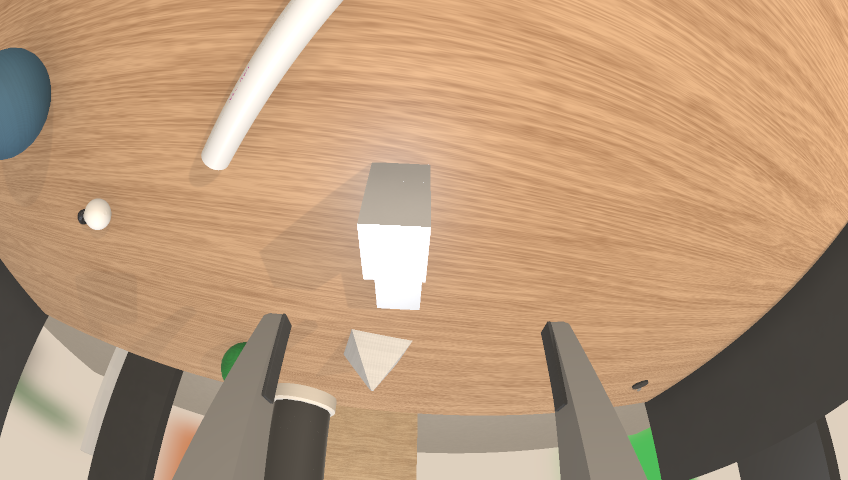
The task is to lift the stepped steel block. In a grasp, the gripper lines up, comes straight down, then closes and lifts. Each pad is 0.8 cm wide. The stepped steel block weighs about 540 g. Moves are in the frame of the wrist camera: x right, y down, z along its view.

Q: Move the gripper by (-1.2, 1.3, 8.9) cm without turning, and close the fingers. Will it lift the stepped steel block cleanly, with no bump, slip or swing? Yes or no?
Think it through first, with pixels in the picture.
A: Open fingertips: (325, 307) and (475, 313)
Their height above the table: 2.3 cm
Way in: clear.
Between the pads: nothing. They close 0.8 cm short of it.
Answer: No

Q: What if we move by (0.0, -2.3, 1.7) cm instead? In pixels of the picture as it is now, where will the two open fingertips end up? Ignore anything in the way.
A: (302, 256) and (532, 263)

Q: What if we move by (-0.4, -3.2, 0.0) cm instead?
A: (276, 231) and (535, 239)

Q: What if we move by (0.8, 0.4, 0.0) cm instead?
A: (309, 331) and (562, 335)

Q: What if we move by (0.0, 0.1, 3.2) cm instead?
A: (315, 306) and (520, 312)
